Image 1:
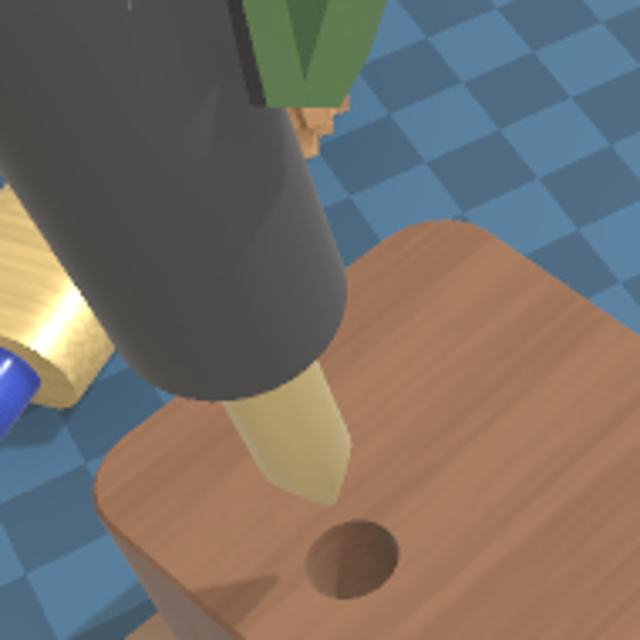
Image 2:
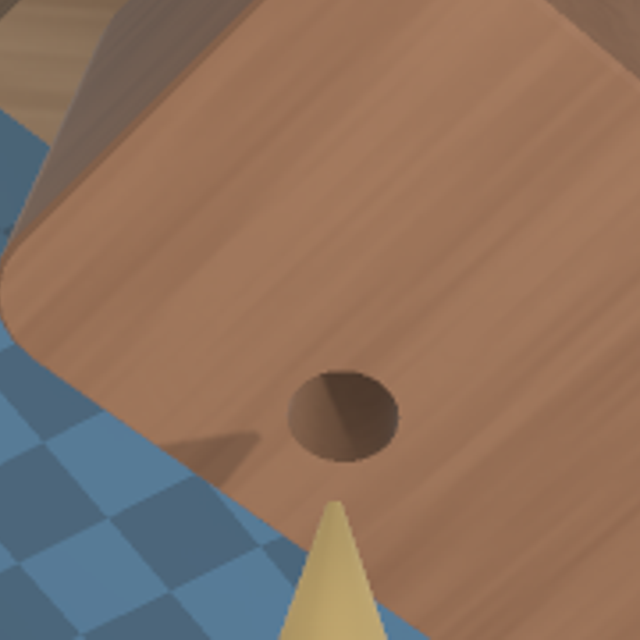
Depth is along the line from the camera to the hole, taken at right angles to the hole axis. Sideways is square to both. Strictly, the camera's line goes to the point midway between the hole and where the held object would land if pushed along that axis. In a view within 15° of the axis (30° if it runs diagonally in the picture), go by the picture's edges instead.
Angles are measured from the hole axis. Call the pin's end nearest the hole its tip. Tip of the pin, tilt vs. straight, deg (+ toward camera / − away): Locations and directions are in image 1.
-13°
